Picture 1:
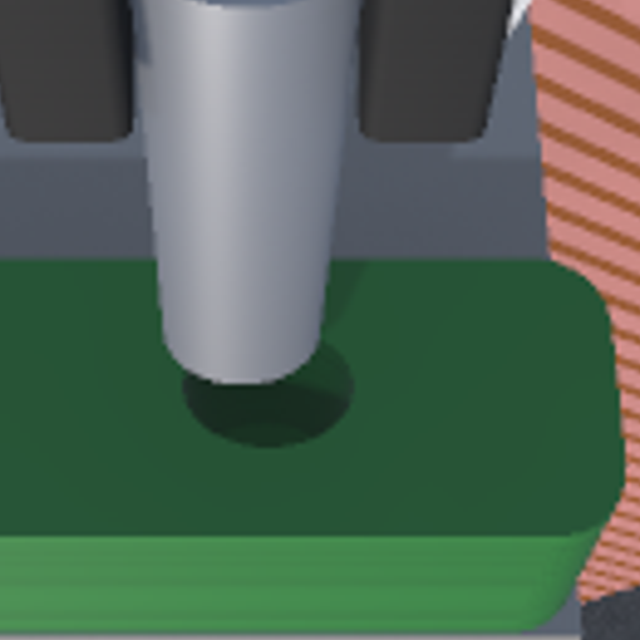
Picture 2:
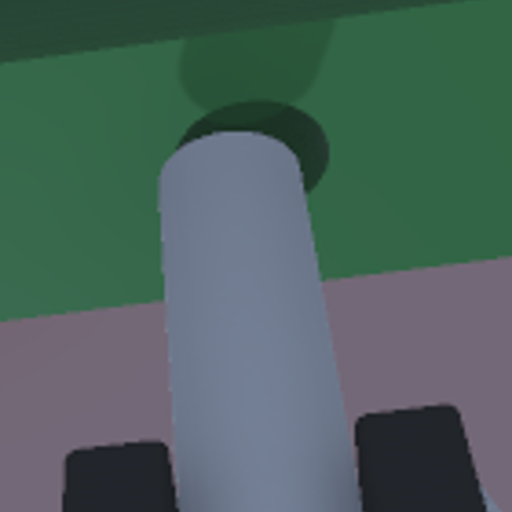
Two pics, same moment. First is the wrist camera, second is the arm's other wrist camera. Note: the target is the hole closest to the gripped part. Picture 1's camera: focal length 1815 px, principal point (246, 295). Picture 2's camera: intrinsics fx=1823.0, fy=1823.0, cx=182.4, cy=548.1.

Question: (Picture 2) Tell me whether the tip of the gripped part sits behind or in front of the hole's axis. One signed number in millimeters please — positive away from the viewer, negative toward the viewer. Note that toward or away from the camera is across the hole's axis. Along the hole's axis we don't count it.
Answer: -1.7

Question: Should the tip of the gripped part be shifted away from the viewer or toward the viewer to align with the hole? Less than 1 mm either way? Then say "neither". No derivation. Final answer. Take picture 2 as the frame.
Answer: Away

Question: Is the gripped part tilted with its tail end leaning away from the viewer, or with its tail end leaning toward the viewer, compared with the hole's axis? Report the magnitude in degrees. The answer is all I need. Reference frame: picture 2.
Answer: Away, 4.8°

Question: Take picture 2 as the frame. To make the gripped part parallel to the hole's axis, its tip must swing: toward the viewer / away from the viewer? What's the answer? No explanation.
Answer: Away

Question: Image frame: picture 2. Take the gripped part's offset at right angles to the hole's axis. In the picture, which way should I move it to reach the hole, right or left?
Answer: right

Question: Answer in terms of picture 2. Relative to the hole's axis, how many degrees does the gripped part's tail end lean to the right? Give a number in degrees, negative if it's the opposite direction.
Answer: 0.4
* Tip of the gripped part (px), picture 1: (241, 329)
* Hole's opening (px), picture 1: (268, 385)
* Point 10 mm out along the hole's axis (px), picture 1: (269, 336)
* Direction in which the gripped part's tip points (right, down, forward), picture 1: [-0.01, 0.37, 0.93]
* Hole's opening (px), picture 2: (251, 158)
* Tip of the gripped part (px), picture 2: (229, 180)
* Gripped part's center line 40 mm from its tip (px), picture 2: (261, 443)
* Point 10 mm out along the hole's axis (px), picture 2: (257, 203)
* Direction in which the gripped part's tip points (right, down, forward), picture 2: [-0.04, -0.65, 0.76]
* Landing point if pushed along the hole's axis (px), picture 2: (225, 145)
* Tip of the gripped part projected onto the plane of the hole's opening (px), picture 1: (241, 368)
